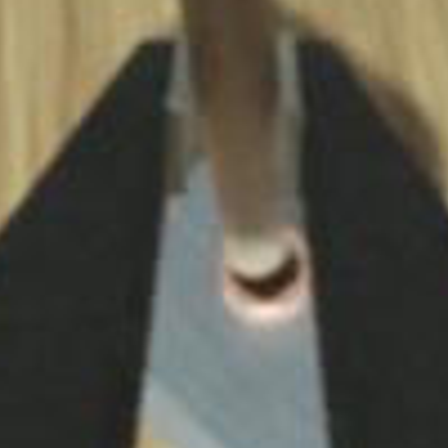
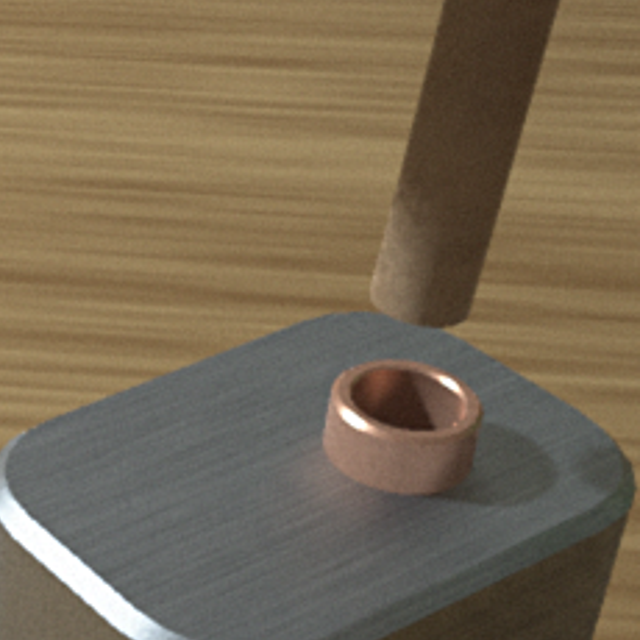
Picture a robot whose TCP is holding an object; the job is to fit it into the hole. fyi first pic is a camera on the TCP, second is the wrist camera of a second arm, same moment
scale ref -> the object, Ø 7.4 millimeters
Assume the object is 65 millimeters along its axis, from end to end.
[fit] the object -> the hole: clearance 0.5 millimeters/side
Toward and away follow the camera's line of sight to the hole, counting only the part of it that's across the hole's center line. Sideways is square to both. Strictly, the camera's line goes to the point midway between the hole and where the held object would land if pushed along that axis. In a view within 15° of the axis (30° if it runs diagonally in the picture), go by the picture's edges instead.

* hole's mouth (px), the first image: (265, 263)
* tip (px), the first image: (255, 244)
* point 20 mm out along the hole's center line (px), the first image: (263, 200)
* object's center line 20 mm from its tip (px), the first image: (244, 164)
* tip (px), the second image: (419, 302)
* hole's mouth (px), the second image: (407, 397)
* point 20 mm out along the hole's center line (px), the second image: (454, 170)
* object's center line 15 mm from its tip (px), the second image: (467, 123)
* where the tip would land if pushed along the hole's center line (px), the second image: (401, 388)
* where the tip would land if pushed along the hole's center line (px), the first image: (256, 267)

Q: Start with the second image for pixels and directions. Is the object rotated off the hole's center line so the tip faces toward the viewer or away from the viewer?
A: toward

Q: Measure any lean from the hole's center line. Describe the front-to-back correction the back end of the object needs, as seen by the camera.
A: Leaning toward the camera

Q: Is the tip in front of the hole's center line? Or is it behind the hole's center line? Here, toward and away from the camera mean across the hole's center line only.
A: behind

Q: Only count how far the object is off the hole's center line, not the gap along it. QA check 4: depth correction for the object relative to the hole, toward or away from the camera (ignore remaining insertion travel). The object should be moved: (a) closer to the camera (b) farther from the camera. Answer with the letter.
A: a

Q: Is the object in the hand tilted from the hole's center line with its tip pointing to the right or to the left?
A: left

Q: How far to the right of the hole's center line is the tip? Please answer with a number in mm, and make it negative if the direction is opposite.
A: -0.6

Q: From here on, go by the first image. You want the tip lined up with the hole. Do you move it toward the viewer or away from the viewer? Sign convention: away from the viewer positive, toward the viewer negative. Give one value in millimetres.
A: +0.5
